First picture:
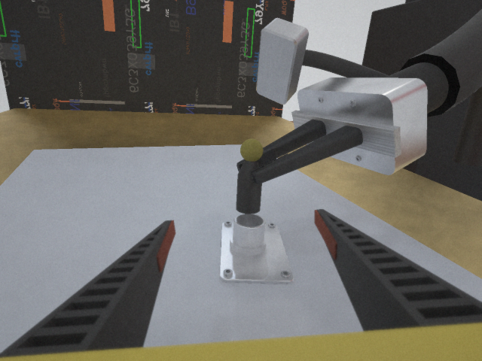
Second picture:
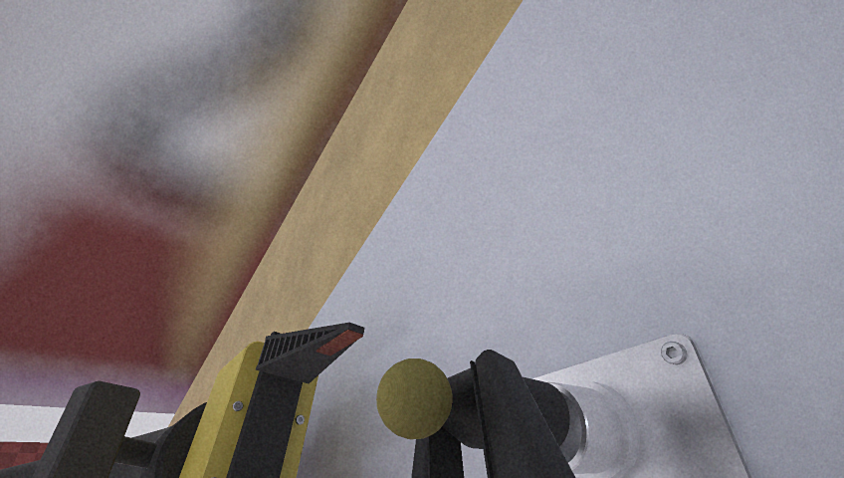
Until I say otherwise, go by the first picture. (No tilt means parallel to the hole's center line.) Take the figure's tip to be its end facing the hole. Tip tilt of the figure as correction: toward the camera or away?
As correction, the tip should be tilted 4.1° away from the camera.

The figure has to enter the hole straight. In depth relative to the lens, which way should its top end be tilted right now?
Toward the lens

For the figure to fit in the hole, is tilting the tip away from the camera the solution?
Yes

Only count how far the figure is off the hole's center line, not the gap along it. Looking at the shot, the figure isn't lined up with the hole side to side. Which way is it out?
Left

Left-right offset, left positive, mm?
2.1 mm

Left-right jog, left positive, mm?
-2.1 mm

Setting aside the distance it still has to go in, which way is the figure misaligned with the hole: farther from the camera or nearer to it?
Farther
